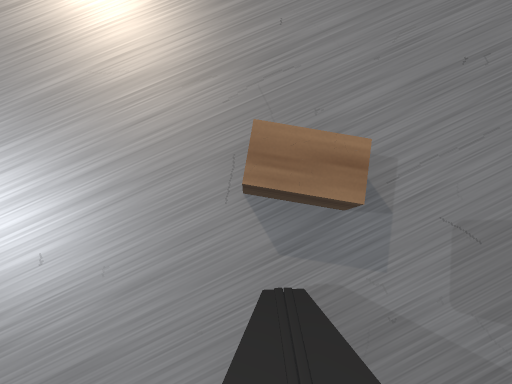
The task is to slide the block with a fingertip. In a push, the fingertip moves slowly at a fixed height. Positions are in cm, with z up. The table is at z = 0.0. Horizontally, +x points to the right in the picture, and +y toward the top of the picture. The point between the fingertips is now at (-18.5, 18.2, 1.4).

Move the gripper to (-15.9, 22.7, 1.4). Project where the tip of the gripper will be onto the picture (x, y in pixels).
(362, 156)

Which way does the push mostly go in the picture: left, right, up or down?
up

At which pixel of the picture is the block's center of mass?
(302, 168)

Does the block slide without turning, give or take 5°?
No.

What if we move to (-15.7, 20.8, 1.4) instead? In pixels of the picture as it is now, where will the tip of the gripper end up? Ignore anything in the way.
(370, 215)

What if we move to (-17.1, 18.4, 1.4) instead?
(328, 298)

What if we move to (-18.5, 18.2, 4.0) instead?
(295, 329)

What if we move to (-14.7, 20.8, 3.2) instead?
(436, 213)
